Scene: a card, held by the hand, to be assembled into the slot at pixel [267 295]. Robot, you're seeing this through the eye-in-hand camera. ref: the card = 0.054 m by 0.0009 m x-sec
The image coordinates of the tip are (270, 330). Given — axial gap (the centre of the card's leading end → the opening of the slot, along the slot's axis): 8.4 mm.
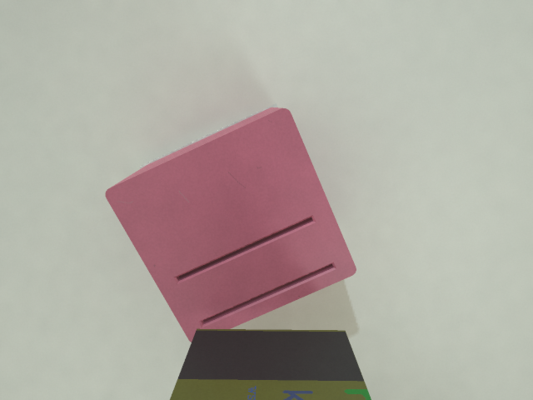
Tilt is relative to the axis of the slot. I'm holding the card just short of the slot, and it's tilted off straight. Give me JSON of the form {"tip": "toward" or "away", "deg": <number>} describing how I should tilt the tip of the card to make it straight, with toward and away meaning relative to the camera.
{"tip": "toward", "deg": 5}
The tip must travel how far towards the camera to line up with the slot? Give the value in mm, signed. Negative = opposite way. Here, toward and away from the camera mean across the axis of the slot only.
9.6
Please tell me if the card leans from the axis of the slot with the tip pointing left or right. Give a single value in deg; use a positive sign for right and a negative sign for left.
3
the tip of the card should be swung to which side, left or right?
left
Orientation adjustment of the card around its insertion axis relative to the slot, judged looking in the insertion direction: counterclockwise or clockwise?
counterclockwise
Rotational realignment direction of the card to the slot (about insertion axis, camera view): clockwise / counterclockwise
counterclockwise
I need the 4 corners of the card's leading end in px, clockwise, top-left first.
(200, 328), (341, 329), (341, 332), (200, 330)
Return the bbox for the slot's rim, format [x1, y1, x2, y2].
[202, 264, 332, 325]
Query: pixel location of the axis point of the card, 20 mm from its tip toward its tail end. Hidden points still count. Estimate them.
(270, 362)
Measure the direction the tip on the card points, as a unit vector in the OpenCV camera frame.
[0.01, -0.17, 0.99]
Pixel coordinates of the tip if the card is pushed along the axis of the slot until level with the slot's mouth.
(269, 317)
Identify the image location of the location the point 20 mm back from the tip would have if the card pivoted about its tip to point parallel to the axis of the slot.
(275, 367)
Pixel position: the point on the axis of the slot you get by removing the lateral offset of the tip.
(268, 306)
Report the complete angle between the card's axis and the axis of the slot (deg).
6
